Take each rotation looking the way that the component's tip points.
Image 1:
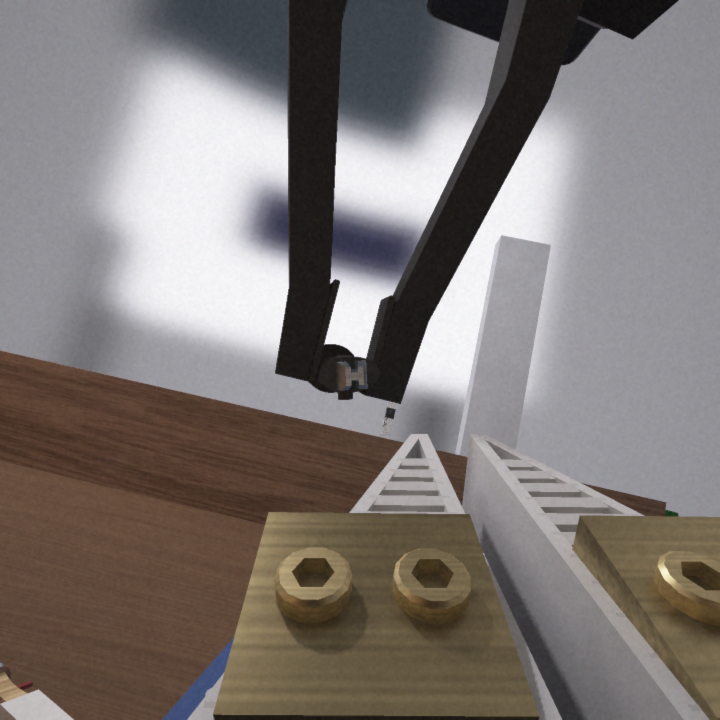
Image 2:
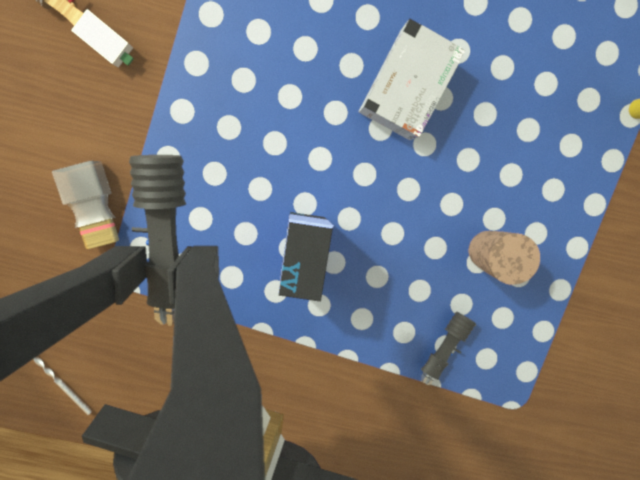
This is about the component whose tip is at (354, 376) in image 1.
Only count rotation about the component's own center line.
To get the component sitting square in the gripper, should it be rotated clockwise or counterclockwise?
counterclockwise
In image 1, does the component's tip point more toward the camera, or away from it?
toward
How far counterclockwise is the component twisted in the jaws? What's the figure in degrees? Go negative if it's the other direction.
-17
